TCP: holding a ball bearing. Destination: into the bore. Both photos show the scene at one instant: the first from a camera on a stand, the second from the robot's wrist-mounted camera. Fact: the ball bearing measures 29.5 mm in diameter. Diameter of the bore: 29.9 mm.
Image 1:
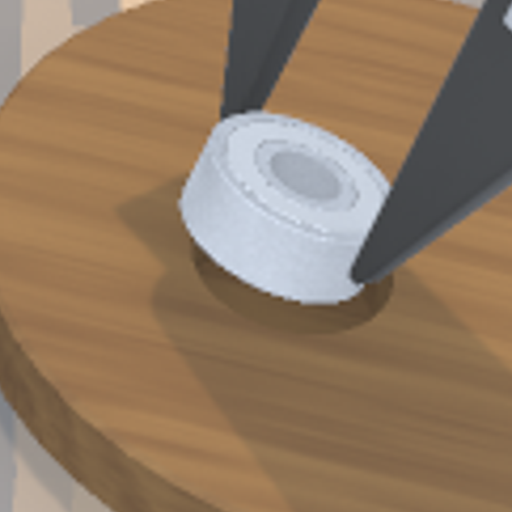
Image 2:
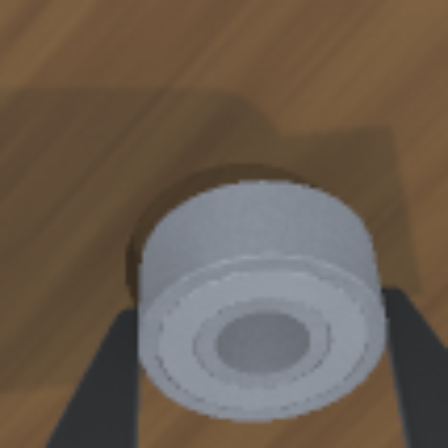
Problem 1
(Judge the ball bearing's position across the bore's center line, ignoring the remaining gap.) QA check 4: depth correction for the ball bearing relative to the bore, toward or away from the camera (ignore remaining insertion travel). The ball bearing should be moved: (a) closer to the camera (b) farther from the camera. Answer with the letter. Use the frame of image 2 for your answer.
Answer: b
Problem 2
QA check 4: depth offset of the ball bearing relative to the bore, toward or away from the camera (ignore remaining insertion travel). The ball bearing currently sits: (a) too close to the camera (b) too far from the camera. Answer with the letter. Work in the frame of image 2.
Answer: a
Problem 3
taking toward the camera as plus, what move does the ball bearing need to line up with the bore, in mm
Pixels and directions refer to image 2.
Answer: -3 mm
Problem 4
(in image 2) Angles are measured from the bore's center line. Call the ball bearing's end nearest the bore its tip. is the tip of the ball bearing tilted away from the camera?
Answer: no
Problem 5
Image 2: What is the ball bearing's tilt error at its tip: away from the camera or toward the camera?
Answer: The tip is off by 13.5° toward the camera.
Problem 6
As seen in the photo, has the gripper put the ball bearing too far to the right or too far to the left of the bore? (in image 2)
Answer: It has put it too far to the right.
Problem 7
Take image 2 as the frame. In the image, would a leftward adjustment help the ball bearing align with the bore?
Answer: Yes
